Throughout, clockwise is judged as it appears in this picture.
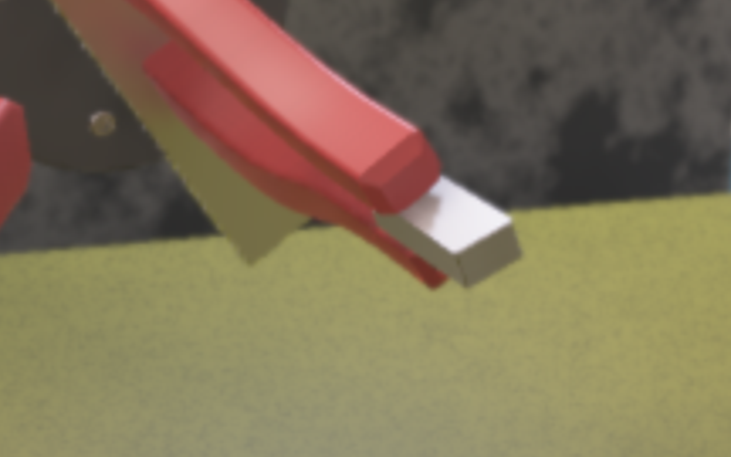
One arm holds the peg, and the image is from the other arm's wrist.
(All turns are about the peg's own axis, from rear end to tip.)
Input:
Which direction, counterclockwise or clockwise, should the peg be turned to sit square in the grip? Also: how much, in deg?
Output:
Counterclockwise, 13 degrees

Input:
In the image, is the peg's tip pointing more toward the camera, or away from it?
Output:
Toward

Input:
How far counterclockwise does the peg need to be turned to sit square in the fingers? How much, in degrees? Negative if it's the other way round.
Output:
13
